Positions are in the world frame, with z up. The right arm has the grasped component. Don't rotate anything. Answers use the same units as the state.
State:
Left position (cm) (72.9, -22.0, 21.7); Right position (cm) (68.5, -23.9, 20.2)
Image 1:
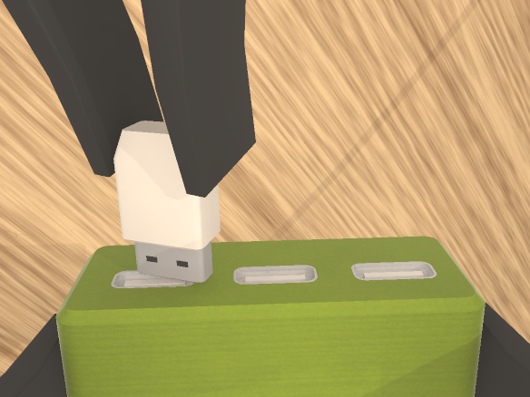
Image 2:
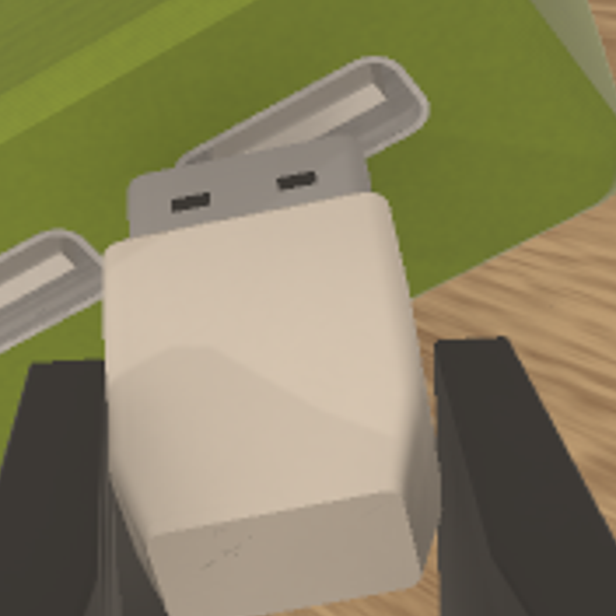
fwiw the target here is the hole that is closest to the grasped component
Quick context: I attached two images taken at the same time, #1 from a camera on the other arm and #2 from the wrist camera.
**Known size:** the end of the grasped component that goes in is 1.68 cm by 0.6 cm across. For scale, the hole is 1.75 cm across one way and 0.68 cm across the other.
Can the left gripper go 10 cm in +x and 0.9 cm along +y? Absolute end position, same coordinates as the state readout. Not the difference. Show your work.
Now at (72.9, -22.0, 21.7)
Move by (10.0, 0.9, 0.0)
x: 72.9 + 10.0 = 82.9
y: -22.0 + 0.9 = -21.1
z: 21.7 + 0.0 = 21.7
So: (82.9, -21.1, 21.7)
